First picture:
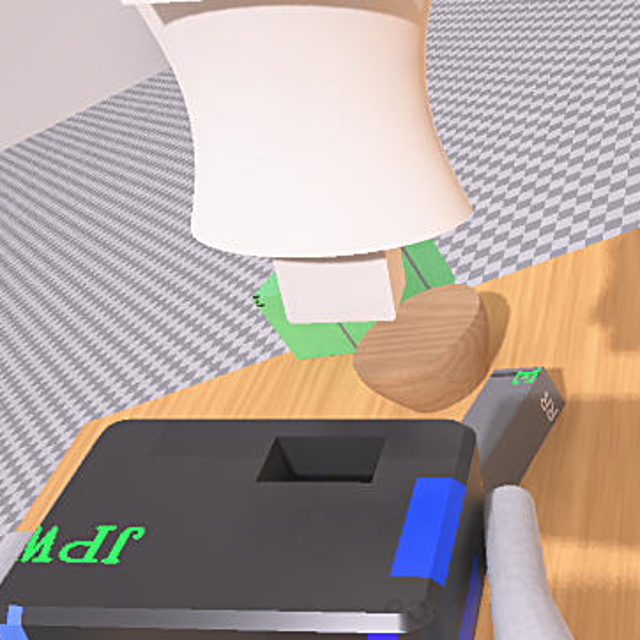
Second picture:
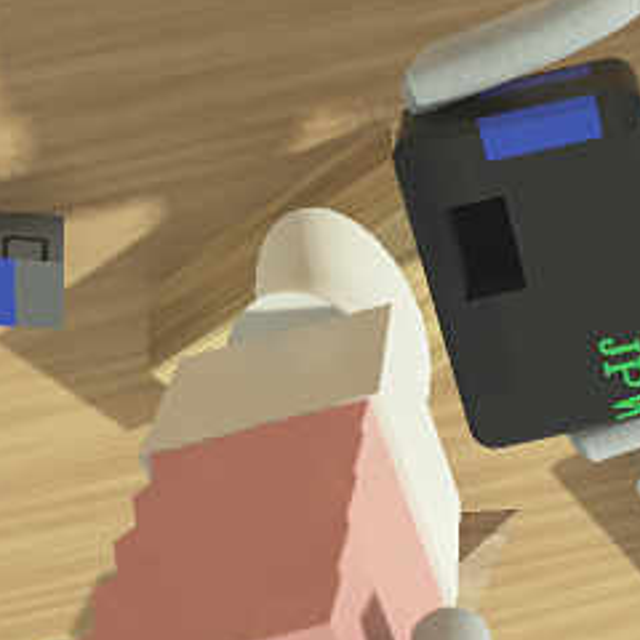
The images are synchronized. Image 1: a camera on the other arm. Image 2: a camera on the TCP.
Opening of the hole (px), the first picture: (322, 458)
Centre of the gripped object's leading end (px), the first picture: (348, 305)
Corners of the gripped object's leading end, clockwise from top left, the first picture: (305, 290), (403, 287), (394, 320), (291, 323)
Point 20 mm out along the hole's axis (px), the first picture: (279, 276)
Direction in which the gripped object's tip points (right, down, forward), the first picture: [0.07, 0.79, 0.60]
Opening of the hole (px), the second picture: (485, 249)
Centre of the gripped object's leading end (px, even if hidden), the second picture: (351, 298)
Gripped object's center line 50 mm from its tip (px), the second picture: (305, 519)
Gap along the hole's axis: 8.5 mm
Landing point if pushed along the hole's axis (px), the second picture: (357, 271)
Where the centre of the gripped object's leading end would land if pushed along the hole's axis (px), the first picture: (362, 373)

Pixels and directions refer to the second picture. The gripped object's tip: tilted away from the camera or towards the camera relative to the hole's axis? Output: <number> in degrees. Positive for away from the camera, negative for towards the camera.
0

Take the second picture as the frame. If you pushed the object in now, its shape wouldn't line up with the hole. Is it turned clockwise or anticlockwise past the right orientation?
It's turned anticlockwise past it.

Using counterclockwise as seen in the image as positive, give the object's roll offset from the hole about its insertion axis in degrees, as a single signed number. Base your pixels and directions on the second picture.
2

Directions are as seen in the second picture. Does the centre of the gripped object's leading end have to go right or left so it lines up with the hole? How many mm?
Right, 13.6 mm

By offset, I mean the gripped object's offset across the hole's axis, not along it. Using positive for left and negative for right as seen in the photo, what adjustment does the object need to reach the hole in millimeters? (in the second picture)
-13.6 mm

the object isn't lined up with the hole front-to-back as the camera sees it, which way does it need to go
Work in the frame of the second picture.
forward, toward the camera

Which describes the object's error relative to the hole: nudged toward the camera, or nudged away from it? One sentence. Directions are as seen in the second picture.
It's nudged away from the camera.

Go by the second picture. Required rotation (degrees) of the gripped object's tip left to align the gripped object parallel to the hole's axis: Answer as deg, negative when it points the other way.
-1

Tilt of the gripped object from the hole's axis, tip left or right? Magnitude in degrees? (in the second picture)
Left, 1°

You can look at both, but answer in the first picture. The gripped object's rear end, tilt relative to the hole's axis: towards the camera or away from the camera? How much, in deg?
Towards, 1°

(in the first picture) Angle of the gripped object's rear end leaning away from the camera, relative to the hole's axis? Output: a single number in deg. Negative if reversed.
-1
